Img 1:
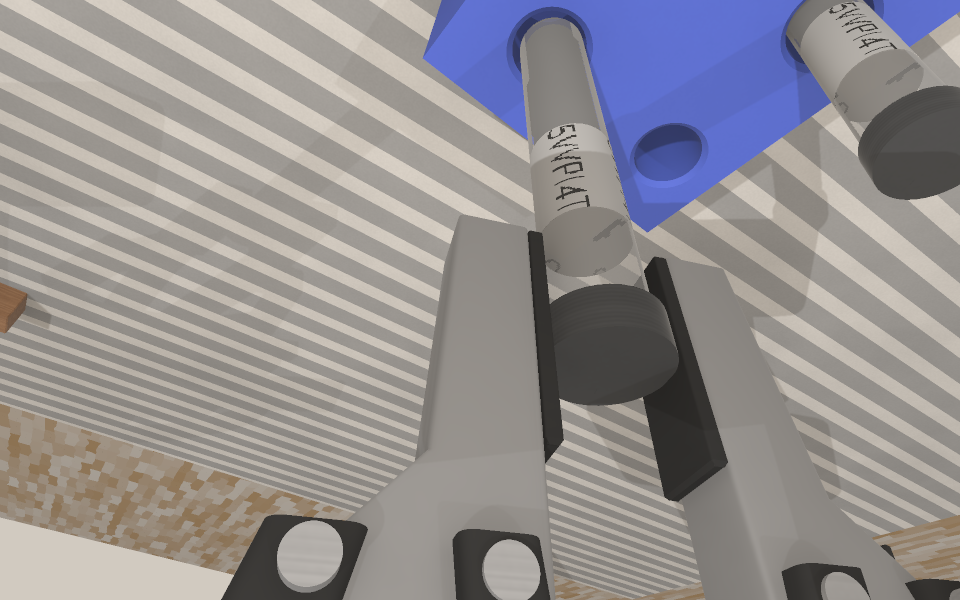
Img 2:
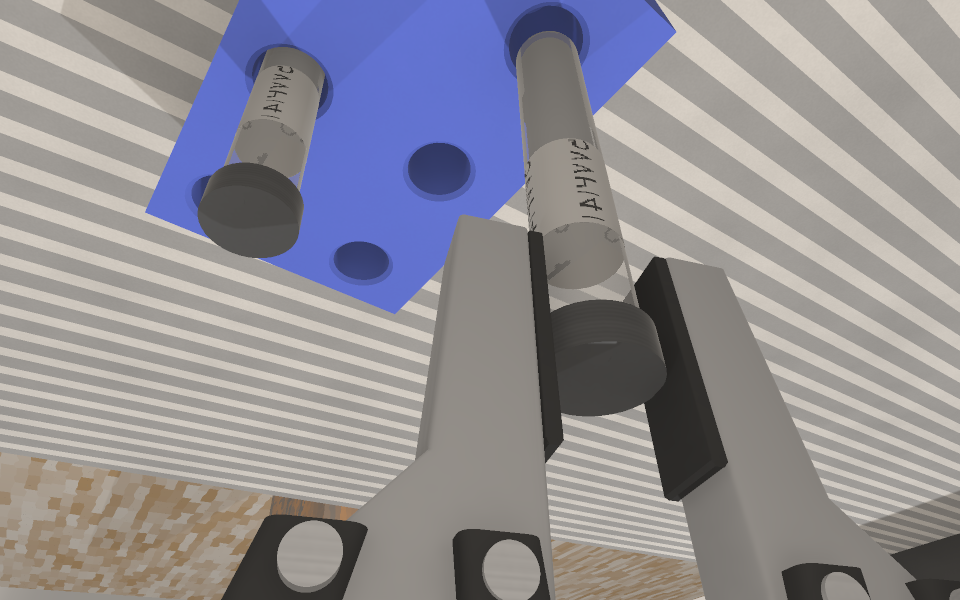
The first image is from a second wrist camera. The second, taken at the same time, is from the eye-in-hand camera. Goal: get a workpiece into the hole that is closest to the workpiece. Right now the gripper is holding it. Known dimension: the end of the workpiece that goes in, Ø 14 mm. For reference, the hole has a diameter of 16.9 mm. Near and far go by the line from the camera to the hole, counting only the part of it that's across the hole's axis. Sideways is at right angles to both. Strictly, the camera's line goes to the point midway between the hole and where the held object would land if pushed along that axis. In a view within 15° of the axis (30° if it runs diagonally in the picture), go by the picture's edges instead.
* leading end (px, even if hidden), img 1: (551, 48)
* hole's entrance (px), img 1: (549, 52)
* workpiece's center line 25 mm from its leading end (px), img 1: (561, 106)
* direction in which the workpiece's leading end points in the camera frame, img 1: [0.00, -0.75, 0.66]
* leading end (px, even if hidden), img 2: (546, 60)
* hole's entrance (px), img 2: (546, 47)
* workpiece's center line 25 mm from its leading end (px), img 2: (556, 119)
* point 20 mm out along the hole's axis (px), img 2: (561, 92)
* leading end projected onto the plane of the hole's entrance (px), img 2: (545, 55)
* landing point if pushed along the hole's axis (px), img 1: (551, 43)

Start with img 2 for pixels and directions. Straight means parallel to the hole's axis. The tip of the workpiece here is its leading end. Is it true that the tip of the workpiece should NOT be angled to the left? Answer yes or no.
no

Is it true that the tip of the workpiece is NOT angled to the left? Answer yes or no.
yes

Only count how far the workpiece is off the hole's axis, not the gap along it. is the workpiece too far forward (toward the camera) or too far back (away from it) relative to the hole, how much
too far back, 2 mm

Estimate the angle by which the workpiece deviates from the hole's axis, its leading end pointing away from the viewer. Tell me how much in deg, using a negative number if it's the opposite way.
2

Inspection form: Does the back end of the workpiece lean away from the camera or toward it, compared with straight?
The back end leans 2° toward the camera.

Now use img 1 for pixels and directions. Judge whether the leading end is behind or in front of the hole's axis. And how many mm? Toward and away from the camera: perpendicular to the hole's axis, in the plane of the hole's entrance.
2 mm in front
